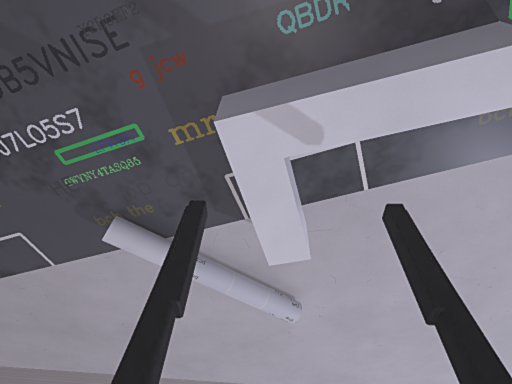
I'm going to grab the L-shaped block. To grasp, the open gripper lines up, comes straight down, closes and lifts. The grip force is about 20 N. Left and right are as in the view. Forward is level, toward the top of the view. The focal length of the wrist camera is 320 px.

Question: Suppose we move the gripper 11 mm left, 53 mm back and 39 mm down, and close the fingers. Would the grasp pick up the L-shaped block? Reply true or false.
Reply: true

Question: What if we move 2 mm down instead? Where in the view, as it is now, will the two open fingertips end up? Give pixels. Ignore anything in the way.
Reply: (207, 204) and (381, 207)

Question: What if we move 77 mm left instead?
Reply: (4, 203) and (173, 205)
